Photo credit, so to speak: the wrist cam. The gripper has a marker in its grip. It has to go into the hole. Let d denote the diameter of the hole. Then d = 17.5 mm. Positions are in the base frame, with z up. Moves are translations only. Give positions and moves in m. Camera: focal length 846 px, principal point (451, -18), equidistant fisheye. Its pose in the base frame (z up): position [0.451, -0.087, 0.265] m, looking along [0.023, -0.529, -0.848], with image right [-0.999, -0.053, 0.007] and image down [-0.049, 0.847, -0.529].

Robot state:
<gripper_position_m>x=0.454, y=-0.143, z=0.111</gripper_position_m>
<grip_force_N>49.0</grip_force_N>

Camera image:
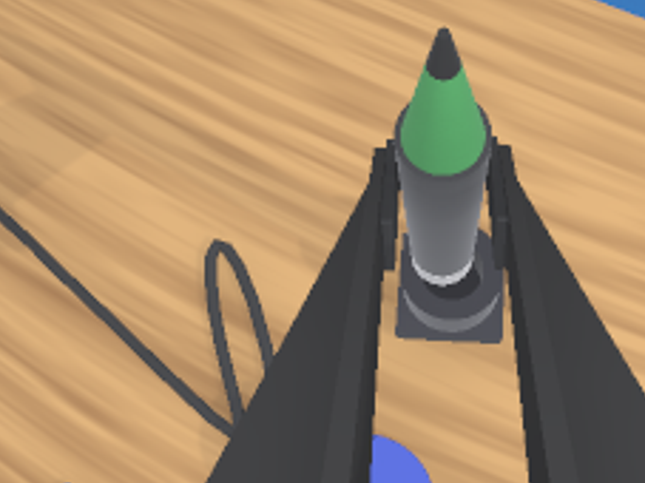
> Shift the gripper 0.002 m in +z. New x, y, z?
x=0.454, y=-0.143, z=0.113
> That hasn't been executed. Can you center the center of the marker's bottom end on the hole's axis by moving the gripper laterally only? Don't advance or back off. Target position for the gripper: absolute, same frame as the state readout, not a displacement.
x=0.451, y=-0.140, z=0.111
